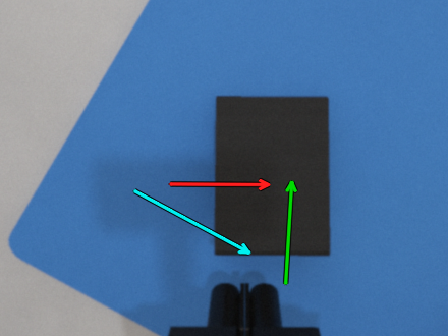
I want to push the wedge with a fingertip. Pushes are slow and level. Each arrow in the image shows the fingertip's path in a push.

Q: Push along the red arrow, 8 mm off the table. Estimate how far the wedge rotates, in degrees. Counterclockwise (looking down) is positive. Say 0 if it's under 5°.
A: 0

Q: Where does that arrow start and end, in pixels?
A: From (170, 184) to (268, 184)
